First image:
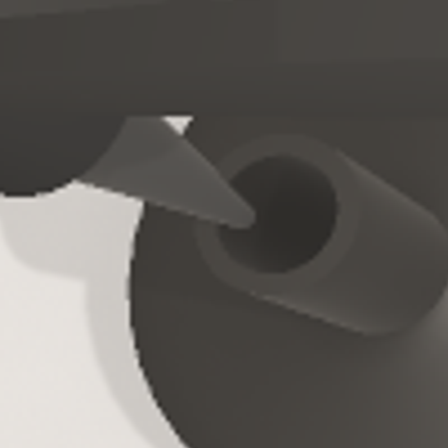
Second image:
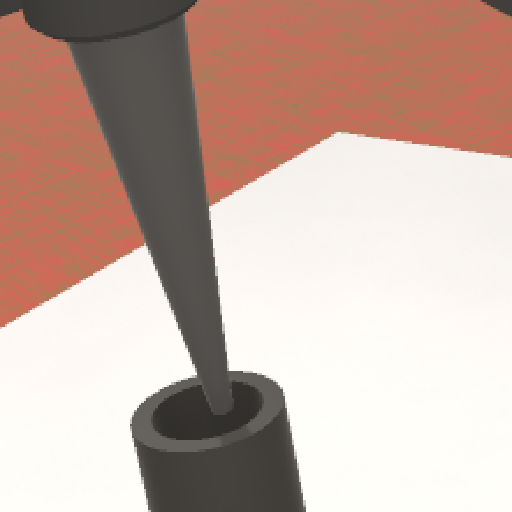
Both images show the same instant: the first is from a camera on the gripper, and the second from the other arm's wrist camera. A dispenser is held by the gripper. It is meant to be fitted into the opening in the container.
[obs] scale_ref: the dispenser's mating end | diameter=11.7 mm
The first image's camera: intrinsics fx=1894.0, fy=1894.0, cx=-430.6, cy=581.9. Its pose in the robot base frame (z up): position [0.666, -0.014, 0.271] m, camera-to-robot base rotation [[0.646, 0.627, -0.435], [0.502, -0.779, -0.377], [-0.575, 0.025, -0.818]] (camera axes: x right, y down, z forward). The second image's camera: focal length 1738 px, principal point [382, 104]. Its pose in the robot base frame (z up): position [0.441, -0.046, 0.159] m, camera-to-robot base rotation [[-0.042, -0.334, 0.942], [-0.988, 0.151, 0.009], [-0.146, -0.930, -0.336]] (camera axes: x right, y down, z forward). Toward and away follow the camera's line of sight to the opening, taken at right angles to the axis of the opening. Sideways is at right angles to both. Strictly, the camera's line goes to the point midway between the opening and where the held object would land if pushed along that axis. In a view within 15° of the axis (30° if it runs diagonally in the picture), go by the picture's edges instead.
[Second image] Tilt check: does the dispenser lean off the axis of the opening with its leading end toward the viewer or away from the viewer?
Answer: away
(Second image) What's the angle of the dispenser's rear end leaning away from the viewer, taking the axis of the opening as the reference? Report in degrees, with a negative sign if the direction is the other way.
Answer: -7
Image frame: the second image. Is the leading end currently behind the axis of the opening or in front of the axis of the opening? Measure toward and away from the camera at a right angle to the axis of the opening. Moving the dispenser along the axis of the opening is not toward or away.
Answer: in front
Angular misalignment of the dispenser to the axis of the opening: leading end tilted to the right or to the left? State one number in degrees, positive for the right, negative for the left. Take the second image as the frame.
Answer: 2
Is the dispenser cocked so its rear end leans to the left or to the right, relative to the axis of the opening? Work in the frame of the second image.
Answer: left
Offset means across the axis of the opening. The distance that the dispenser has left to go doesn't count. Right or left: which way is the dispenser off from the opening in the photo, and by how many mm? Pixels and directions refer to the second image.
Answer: Right, 1.6 mm
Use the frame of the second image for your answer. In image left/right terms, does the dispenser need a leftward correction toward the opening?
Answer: Yes
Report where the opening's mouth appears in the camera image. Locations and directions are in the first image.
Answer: [275, 214]
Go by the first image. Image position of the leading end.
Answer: [244, 217]
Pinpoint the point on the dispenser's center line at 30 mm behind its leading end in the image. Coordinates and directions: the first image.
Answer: [123, 146]
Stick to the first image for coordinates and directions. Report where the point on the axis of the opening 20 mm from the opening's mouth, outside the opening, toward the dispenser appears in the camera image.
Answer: [218, 186]
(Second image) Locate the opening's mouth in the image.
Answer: [207, 409]
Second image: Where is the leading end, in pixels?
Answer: [222, 407]
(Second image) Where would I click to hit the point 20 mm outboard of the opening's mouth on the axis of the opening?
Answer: [172, 239]
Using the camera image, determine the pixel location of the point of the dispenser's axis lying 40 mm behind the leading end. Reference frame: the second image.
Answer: [136, 68]
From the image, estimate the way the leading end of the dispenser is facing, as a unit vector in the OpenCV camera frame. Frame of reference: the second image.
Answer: [0.16, 0.88, 0.45]
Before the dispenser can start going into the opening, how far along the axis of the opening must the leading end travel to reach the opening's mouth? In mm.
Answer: 1.1 mm
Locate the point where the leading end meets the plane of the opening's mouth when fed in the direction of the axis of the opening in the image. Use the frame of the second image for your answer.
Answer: [224, 417]
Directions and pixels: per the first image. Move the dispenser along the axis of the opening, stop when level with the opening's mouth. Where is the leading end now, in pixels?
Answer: [247, 219]
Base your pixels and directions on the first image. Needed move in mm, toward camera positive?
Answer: 2.4 mm
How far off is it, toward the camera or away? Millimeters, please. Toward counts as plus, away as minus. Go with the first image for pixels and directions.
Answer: -2.4 mm
